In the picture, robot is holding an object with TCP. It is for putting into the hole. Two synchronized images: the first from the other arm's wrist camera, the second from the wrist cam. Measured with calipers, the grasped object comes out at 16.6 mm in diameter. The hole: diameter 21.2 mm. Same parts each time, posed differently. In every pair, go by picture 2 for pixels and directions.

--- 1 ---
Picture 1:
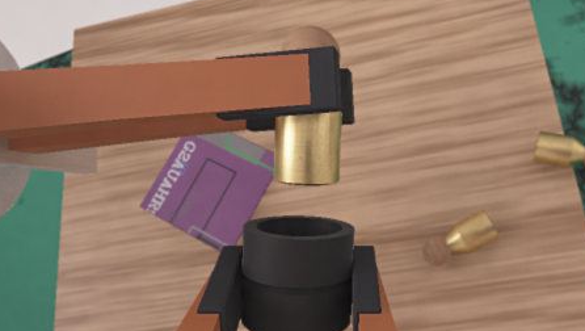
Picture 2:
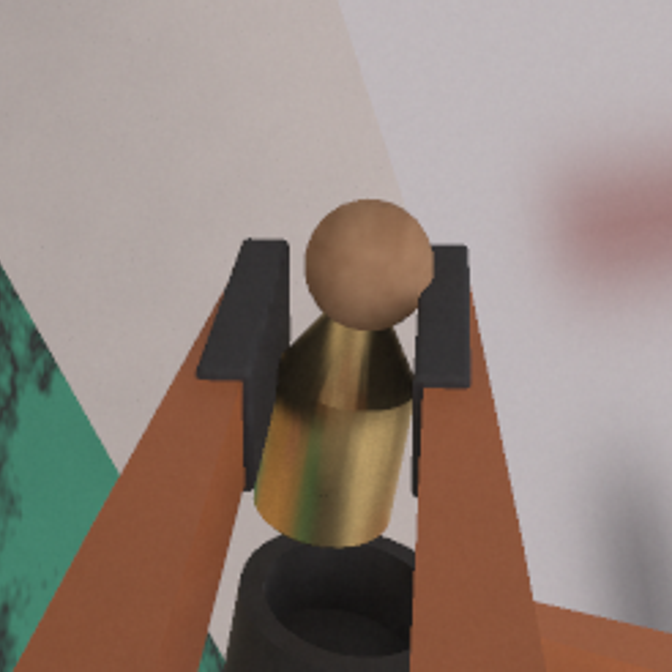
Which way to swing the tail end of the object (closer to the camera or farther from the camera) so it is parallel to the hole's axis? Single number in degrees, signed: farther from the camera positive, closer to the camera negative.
0
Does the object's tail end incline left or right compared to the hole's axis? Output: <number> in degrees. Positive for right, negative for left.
0

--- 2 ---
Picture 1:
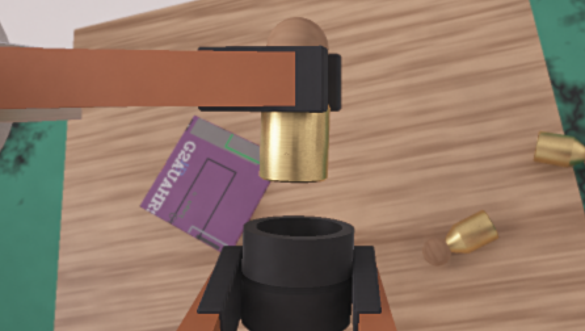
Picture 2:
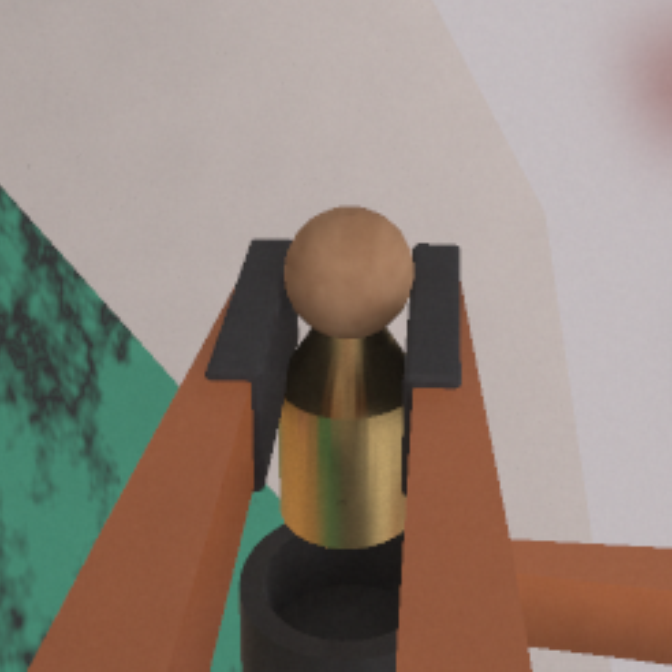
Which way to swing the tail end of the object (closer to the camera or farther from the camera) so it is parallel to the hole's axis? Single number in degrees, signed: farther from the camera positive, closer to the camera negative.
0
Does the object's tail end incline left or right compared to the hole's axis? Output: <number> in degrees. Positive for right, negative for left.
0

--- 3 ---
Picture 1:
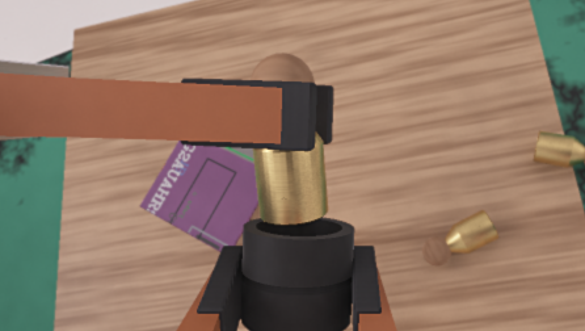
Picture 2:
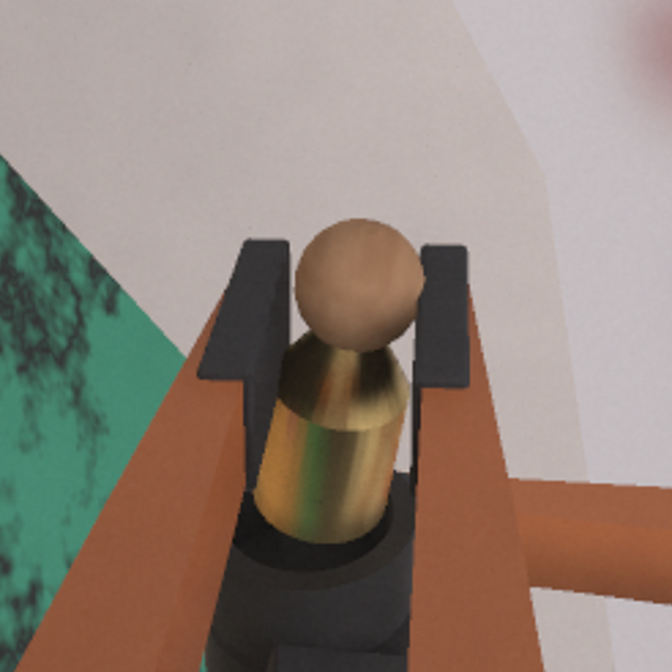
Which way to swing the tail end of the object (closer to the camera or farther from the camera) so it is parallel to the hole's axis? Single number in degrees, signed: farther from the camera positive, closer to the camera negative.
6
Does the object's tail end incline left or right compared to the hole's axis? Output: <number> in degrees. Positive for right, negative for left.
9

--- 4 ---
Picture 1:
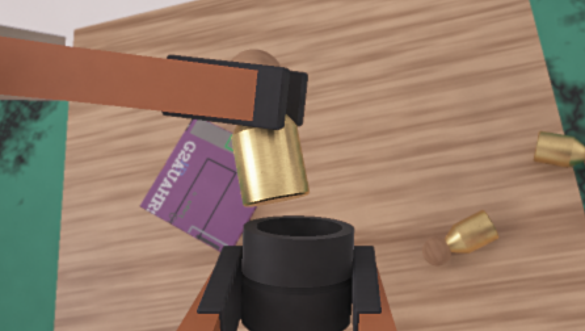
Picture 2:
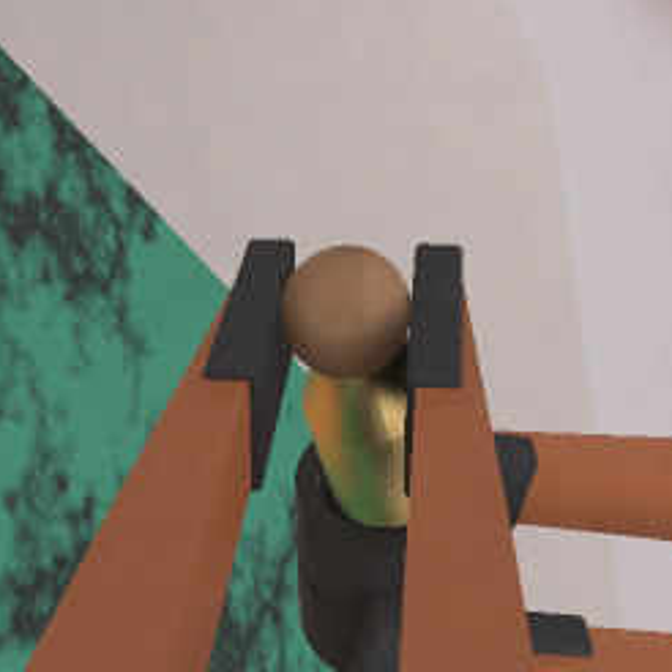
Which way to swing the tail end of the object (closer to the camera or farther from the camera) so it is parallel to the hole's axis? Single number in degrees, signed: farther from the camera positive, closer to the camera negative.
15
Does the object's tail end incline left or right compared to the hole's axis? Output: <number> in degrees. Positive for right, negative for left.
-10

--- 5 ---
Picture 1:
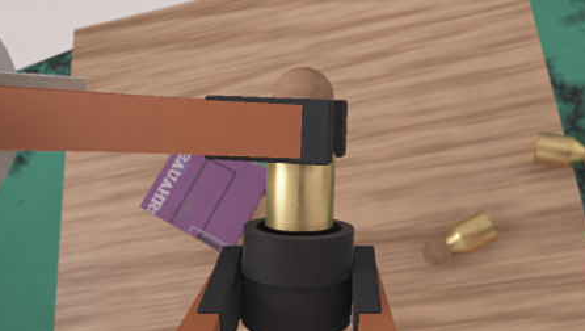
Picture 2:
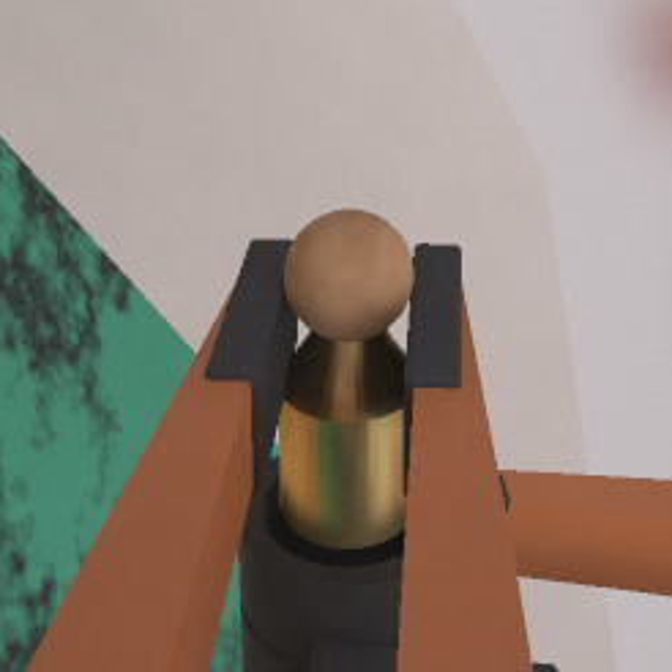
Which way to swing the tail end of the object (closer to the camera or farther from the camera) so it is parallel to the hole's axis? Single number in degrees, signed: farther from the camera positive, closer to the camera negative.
0
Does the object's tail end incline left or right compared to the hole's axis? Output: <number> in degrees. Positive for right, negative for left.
0

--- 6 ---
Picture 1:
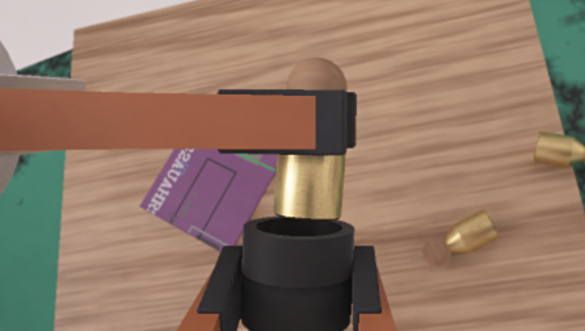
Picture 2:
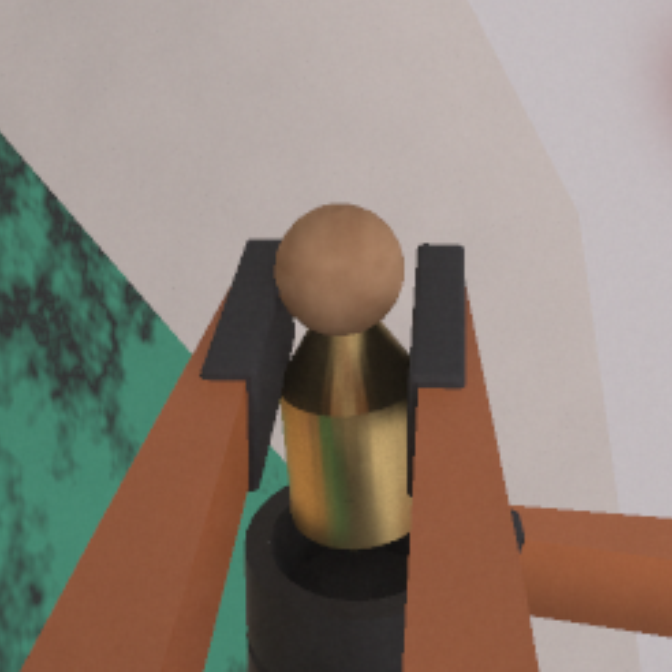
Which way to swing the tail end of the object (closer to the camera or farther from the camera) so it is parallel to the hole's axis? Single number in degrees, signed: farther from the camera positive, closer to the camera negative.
-2
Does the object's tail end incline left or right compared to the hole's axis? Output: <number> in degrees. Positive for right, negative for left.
-5
